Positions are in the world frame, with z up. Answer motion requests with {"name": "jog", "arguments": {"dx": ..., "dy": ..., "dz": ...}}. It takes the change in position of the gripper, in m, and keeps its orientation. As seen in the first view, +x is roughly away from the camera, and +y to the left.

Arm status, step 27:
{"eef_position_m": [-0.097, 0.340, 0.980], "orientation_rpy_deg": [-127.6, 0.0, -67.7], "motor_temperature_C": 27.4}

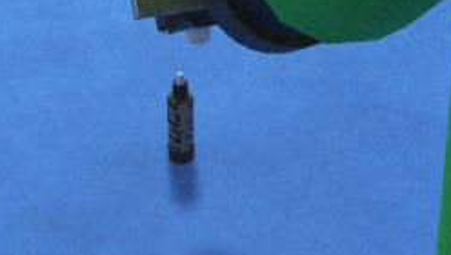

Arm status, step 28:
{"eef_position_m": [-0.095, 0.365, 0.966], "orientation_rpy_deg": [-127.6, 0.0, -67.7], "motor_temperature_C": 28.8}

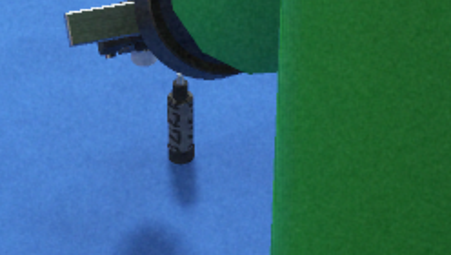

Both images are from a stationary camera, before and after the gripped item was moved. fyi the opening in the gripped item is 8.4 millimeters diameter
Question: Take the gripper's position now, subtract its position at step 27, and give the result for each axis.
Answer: [0.002, 0.025, -0.014]

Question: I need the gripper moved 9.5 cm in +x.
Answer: {"name": "jog", "arguments": {"dx": 0.095, "dy": 0.000, "dz": 0.000}}

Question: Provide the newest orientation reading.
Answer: [-127.6, 0.0, -67.7]
